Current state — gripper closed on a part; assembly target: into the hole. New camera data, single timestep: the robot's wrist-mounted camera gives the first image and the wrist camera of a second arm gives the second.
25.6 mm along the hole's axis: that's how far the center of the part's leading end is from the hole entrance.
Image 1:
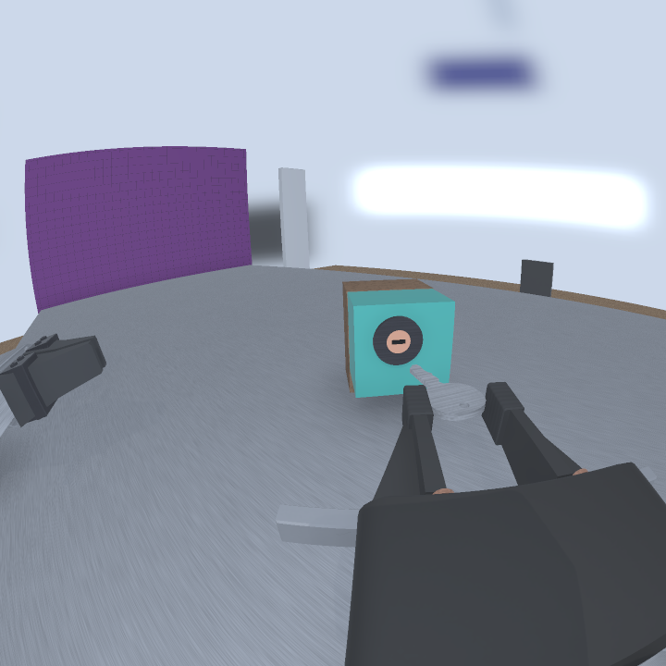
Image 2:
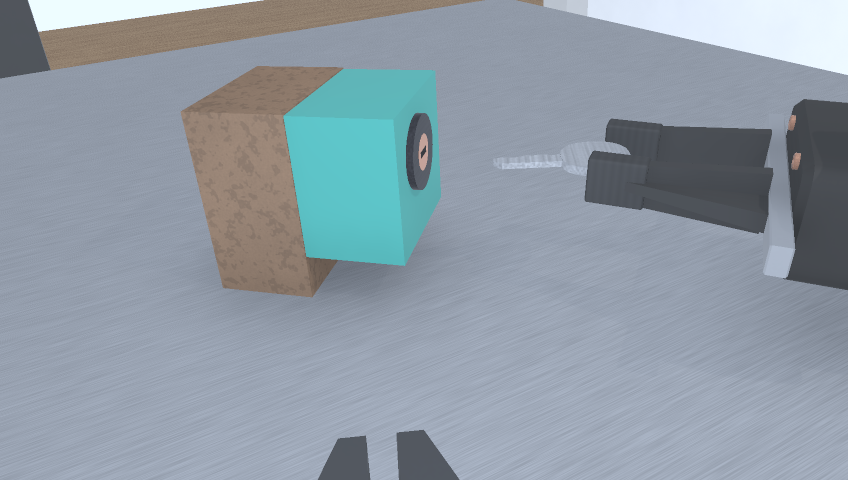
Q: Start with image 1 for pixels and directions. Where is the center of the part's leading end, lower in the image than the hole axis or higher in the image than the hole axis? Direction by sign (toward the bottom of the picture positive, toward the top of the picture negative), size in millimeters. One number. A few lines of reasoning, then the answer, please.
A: Tip at (414, 366), hole at (398, 341)
Gap along the axis ≈ 25.6 mm
Pushed straight in, it lands at (401, 347)
Its miss has a component of 6.1 px toward the bottom of the picture
Scale that way ≈ 1.7 px/mm
Offset = 6.1 / 1.7 = 3.6 mm
So: +3.6
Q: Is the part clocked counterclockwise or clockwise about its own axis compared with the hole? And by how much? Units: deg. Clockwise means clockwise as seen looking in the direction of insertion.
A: 0°
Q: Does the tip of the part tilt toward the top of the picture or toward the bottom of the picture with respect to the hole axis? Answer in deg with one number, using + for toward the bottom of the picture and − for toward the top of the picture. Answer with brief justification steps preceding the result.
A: Tip at (414, 366)
30 mm back along its center line: (446, 393)
If it were straight, that would be at (434, 397)
The difference has a component of 2.1 px toward the top of the picture
At about 2.18 px/mm, that's 2.1 / 2.18 = 1.0 mm
Its back end leans asin(1.0 / 30) = 2° that way, so its tip points toward the bottom of the picture
So: +2
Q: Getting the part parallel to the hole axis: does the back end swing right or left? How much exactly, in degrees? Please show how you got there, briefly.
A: Tip at (414, 366)
30 mm back along its center line: (446, 393)
If it were straight, that would be at (434, 397)
The difference has a component of 12.0 px right
At about 2.3 px/mm, that's 12.0 / 2.3 = 5.2 mm
Its back end leans asin(5.2 / 30) = 10° that way, so its tip points left
So: 10° left
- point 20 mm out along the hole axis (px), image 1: (408, 355)
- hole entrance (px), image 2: (423, 151)
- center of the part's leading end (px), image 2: (493, 162)
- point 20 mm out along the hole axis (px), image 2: (477, 154)
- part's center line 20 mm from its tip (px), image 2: (549, 160)
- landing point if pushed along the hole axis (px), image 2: (425, 159)
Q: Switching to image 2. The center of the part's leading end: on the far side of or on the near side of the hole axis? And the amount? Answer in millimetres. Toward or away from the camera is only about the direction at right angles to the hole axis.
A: 3.1 mm to the far side
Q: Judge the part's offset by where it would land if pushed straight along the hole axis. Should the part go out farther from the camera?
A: No
